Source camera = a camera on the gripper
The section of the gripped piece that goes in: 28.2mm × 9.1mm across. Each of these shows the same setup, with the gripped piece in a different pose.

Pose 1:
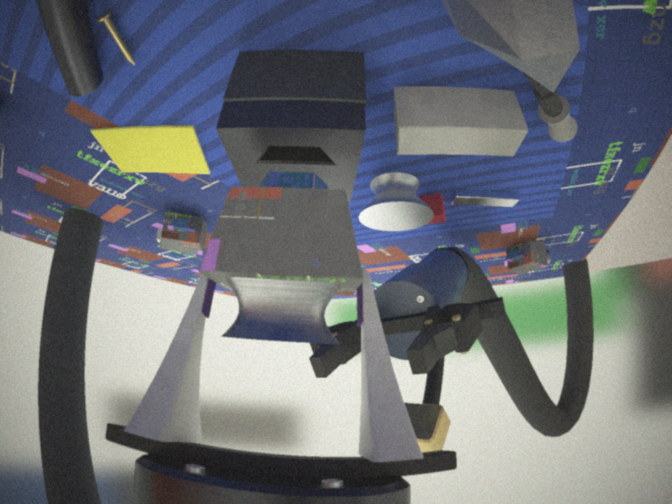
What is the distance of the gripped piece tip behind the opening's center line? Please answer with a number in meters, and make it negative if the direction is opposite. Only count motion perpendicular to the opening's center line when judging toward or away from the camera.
0.0000
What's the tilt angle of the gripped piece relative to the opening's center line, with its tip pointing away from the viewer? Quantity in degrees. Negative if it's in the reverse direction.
0
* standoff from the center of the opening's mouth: 0.0105 m

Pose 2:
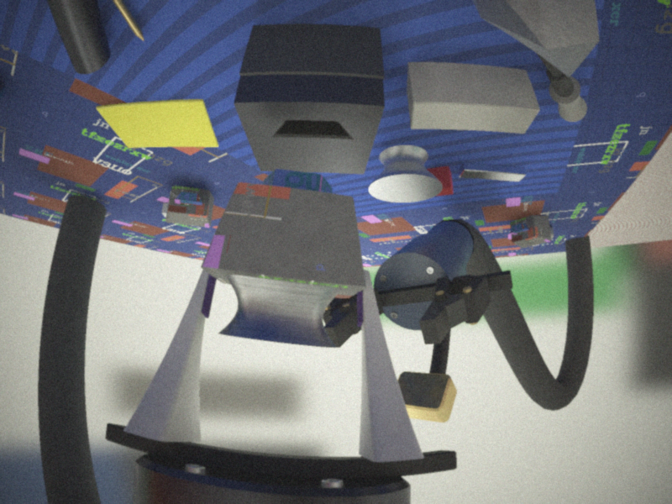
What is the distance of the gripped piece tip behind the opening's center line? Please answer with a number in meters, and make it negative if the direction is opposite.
0.0025
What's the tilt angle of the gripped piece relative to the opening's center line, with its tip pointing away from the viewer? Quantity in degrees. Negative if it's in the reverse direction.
4
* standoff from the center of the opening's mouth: 0.0208 m

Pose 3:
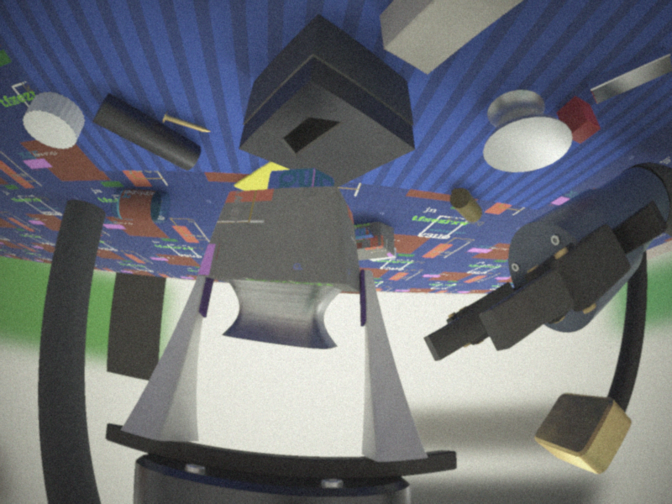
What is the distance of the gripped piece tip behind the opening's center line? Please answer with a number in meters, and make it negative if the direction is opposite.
-0.0036
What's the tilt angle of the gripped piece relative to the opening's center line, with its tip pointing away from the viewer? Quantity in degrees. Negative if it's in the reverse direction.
-5
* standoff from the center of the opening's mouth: 0.0221 m
